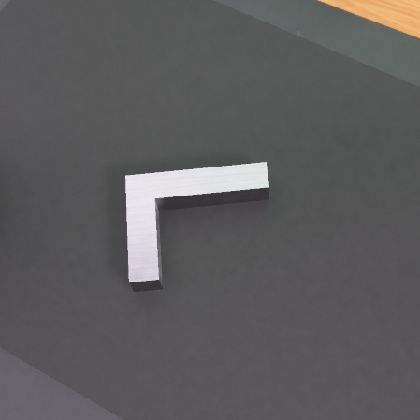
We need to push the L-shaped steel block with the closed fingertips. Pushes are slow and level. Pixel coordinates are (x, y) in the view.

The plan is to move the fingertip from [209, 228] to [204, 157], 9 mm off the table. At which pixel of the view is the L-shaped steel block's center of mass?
[178, 208]

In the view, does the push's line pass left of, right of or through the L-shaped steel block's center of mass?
Right of it

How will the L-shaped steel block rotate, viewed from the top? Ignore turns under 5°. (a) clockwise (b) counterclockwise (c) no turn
b
